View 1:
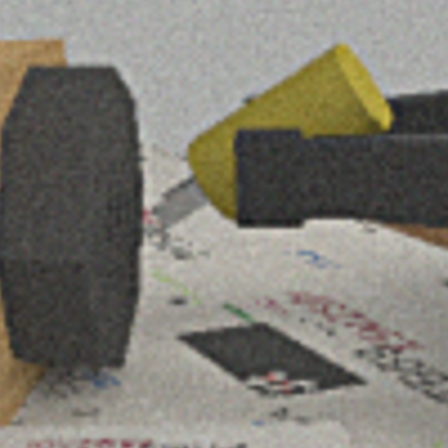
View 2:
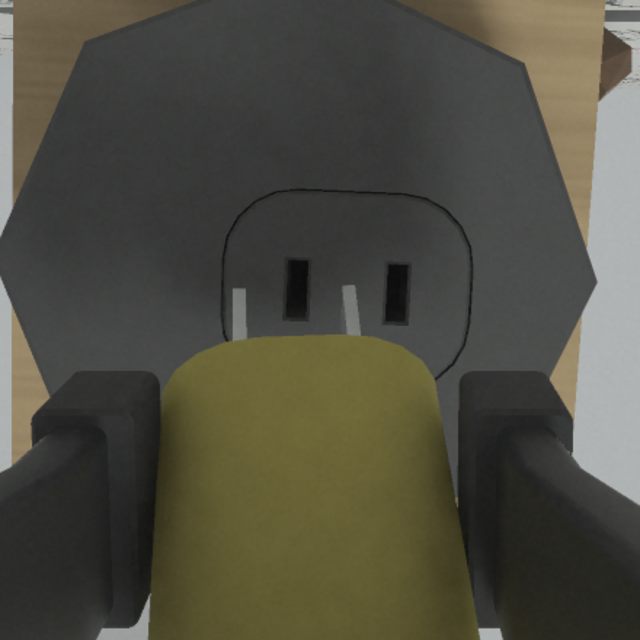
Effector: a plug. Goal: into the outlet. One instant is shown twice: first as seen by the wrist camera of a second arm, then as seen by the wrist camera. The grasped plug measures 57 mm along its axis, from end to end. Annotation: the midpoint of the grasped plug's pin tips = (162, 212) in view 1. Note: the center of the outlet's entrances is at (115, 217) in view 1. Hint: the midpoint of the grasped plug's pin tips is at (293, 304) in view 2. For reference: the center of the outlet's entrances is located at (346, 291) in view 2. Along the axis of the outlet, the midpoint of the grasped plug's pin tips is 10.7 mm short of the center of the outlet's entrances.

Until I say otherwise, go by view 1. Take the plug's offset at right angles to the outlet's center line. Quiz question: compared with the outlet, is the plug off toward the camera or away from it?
Away from it

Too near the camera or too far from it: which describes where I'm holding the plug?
Too far from it.

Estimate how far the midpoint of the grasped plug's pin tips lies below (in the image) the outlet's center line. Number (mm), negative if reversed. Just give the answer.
-1.5

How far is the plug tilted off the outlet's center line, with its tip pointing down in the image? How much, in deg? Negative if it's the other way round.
31

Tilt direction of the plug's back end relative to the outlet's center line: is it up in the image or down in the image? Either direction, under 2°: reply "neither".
up

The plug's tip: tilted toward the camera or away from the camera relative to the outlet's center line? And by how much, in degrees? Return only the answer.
14° away

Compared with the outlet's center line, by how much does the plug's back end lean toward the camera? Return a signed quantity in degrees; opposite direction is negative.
14
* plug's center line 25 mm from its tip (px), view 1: (247, 158)
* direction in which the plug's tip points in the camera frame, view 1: [-0.78, 0.49, 0.40]
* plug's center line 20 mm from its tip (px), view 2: (301, 435)
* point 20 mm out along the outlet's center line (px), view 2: (349, 320)
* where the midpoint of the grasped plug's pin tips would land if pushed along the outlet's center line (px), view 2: (296, 289)
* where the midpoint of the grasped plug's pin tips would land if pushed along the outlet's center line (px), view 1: (120, 211)

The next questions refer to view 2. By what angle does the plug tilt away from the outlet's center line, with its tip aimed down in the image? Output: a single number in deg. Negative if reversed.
-34

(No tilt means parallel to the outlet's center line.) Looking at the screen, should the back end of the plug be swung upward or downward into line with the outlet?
upward
